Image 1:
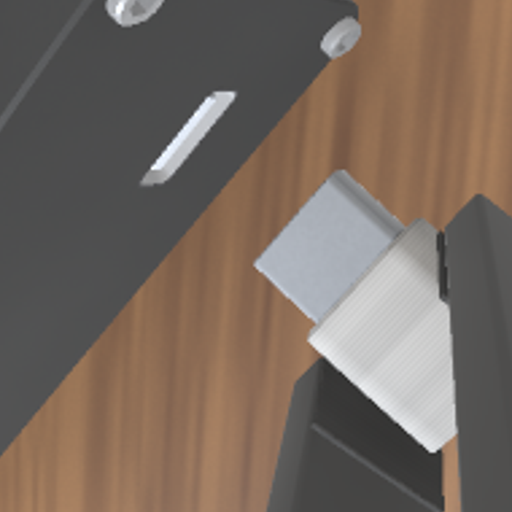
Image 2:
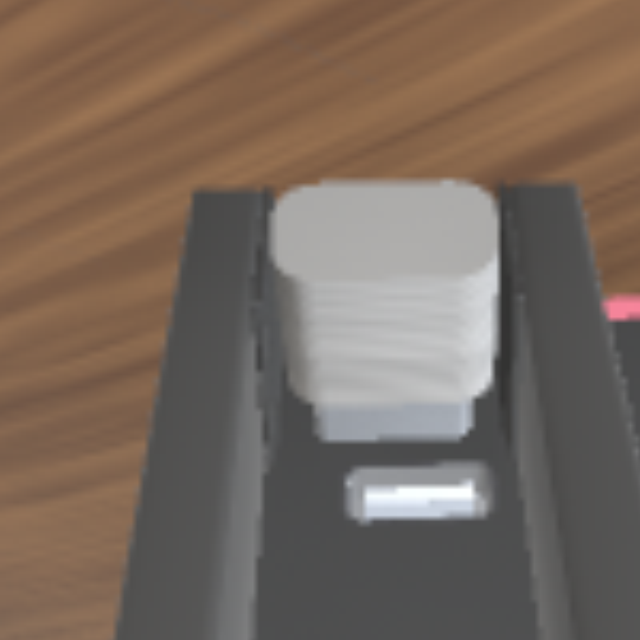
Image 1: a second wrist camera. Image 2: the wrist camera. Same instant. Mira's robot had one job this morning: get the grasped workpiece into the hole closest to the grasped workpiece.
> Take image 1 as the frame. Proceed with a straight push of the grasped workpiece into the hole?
No. Tilt the grasped workpiece's rear end 4° left and 9° closer to the camera, pivoting on its tip. Shift the grasped workpiece 4 mm left and 2 mm closer to the camera. Then guide it straight in.
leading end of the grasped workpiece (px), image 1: (297, 216)
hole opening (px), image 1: (188, 138)
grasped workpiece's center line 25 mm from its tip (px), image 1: (435, 343)
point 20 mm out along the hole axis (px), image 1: (281, 244)
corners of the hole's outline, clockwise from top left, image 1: (212, 90), (239, 92), (165, 183), (137, 185)
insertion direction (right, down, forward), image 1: [-0.67, -0.66, 0.32]
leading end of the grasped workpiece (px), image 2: (392, 417)
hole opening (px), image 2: (419, 492)
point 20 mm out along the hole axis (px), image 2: (420, 435)
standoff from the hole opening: 18 mm
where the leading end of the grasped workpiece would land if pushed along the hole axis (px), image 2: (393, 470)
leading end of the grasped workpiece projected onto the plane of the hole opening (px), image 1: (212, 123)
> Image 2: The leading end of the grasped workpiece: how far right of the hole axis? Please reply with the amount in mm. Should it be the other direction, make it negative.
-3
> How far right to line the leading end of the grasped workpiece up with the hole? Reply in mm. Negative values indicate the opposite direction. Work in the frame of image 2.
3
